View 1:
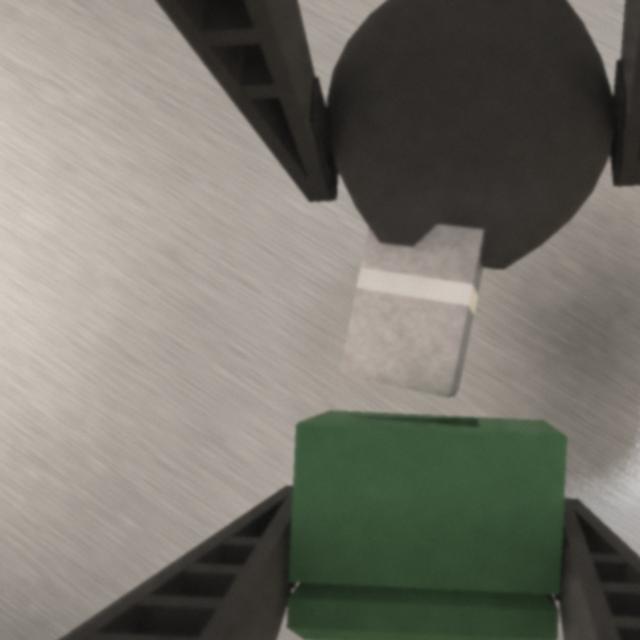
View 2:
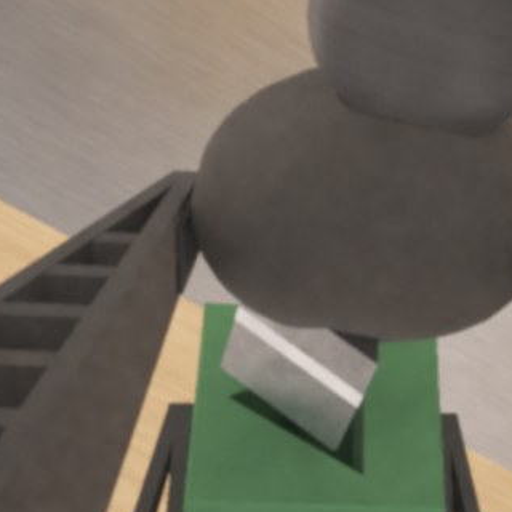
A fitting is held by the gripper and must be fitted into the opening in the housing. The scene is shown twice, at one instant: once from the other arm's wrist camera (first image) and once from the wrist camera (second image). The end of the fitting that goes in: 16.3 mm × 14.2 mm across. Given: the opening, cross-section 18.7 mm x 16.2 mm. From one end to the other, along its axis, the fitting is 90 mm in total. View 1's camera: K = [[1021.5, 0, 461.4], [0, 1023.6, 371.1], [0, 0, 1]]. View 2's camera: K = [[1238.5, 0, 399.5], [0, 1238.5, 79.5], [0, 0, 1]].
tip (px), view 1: (415, 389)
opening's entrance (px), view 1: (434, 420)
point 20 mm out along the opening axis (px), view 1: (442, 254)
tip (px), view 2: (299, 382)
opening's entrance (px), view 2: (318, 400)
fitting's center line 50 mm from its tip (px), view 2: (418, 97)
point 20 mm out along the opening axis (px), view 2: (331, 306)
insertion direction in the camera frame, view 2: [-0.11, 0.69, 0.72]
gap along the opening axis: 3.6 mm
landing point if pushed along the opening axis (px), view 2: (297, 398)
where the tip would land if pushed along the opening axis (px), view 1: (414, 419)
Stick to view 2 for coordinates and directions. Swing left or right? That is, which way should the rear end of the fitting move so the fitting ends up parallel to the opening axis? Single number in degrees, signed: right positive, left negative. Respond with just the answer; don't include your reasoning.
-9
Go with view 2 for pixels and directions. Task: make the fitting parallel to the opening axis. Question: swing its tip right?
yes
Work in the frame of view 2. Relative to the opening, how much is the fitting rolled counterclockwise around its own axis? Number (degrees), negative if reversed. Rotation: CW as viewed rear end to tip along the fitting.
-3
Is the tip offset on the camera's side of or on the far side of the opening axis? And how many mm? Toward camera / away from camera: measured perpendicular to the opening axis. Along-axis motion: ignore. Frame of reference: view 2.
0.0 mm
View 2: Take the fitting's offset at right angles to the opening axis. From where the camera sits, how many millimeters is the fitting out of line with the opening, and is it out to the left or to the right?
2.5 mm, to the left
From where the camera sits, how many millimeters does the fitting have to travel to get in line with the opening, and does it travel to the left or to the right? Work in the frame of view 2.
2.5 mm, to the right
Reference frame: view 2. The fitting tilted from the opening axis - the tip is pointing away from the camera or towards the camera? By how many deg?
towards, 1°
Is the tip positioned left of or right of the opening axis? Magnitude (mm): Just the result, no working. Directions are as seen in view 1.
left, 2.5 mm
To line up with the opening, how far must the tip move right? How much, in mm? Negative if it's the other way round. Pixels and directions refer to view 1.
+2.5
